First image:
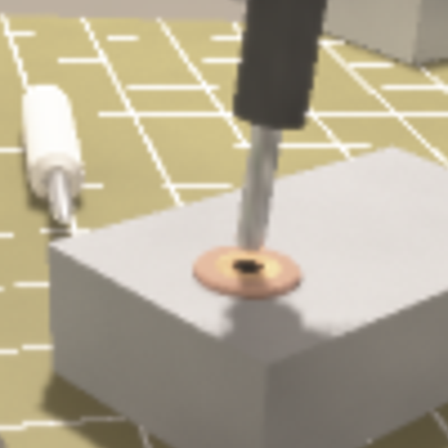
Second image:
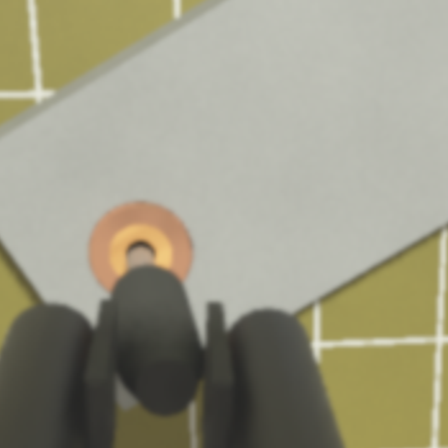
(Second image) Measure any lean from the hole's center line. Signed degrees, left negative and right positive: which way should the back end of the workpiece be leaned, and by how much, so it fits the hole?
-5°
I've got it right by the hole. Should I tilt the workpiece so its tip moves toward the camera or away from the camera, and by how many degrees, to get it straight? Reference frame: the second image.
Tip toward the camera, 2°
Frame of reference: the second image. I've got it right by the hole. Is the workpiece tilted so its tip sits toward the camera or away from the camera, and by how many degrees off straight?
Tip away from the camera, 2°
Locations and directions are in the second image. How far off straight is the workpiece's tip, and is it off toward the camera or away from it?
2°, away from the camera
